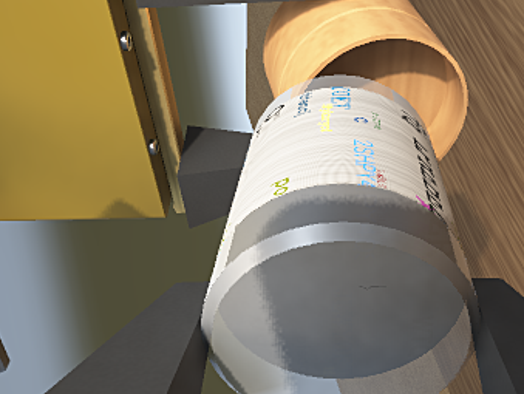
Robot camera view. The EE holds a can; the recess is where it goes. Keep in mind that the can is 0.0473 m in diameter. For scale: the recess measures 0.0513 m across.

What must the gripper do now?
Swing the can's tail end 9 degrees right and 16 degrees to the far side, pivoting on its leading end. Move the can 14.2 mm right and 6.8 mm to the far side. Then guide it straight in.
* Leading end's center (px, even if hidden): (342, 160)
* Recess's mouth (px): (381, 122)
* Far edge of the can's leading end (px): (372, 223)
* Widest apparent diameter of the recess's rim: 179 px
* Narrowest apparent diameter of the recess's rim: 142 px
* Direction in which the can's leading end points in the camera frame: [-0.09, -0.58, 0.81]
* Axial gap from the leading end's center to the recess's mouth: 15.4 mm
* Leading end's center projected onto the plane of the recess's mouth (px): (328, 127)
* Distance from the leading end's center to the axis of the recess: 15.8 mm
